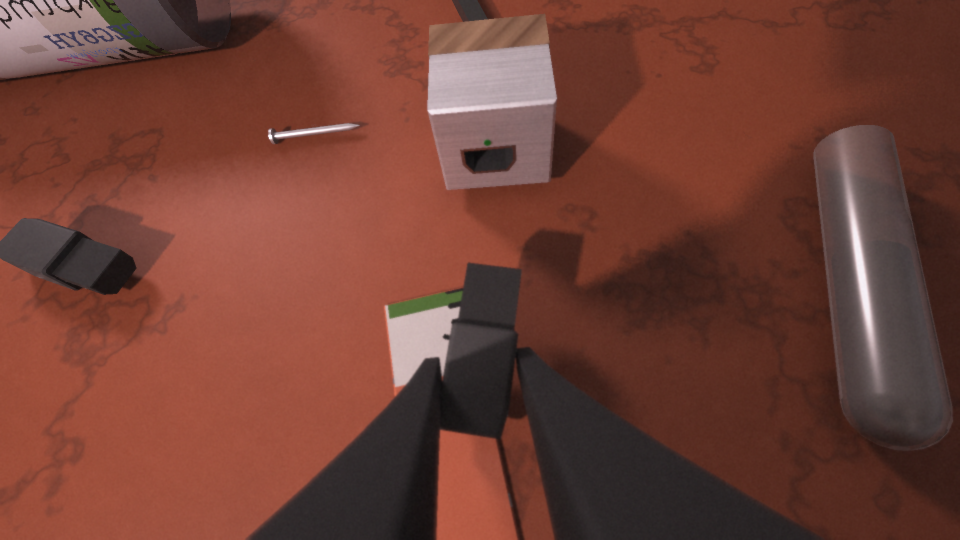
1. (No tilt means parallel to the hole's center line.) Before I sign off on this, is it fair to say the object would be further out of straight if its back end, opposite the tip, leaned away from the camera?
Yes
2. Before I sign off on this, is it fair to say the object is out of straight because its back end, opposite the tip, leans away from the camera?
Yes
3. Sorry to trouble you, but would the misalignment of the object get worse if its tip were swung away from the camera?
No
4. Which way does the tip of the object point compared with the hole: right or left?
Right
